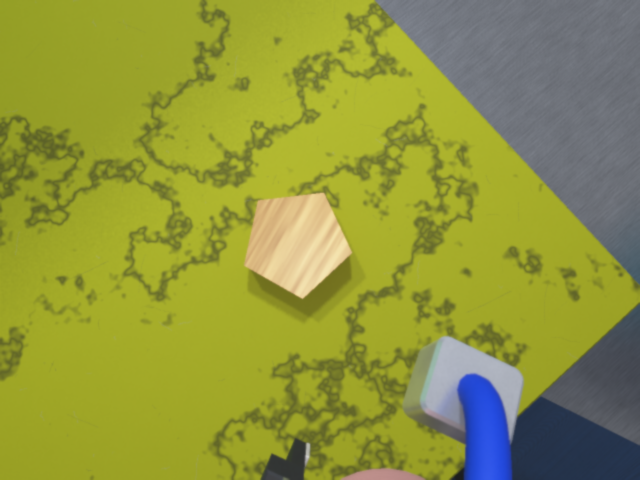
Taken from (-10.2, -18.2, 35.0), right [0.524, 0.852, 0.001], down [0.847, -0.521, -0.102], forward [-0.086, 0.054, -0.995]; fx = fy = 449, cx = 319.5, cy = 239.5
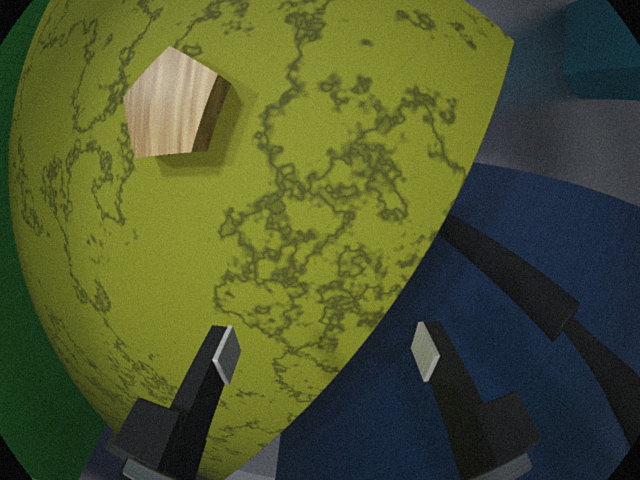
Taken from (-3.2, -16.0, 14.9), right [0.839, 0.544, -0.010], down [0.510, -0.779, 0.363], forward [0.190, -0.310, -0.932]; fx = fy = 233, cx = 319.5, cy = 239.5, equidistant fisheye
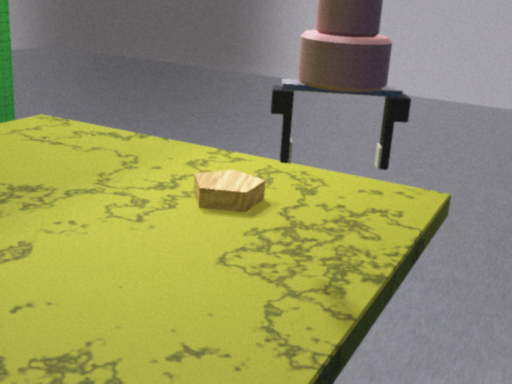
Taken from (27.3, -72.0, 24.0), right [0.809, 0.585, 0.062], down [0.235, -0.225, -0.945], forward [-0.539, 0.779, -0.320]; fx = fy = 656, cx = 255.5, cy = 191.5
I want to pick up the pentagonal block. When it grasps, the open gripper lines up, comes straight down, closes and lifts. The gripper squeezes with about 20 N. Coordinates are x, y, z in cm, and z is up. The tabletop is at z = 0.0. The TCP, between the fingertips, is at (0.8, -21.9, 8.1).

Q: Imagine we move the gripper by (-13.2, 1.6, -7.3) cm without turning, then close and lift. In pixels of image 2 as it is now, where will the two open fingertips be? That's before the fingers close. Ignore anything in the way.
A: (136, 154) and (222, 135)

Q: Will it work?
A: Yes
